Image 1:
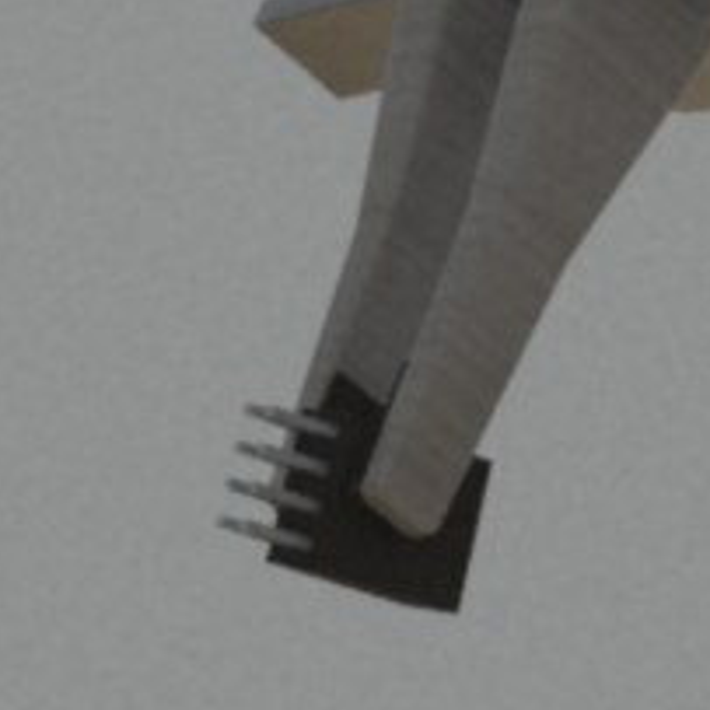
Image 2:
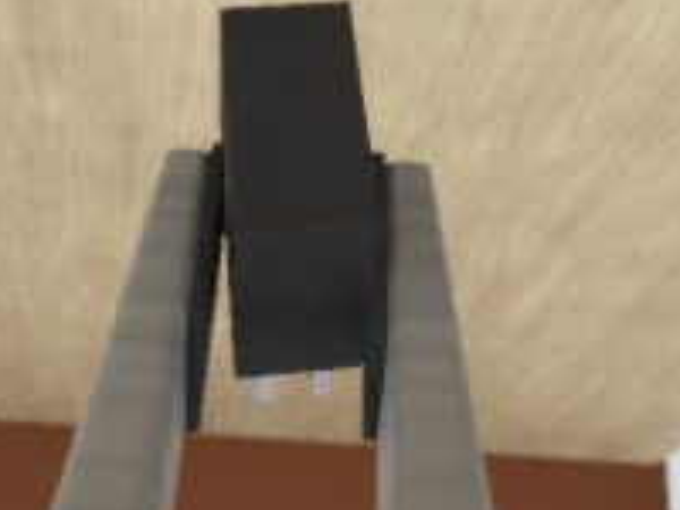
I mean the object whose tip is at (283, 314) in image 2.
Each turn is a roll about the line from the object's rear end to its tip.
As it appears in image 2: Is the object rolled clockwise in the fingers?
No
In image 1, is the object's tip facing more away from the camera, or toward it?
Toward
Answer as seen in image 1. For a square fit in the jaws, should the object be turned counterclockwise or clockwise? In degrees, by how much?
9 degrees counterclockwise
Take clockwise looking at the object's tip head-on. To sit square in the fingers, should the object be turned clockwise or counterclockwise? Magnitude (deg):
9 degrees counterclockwise
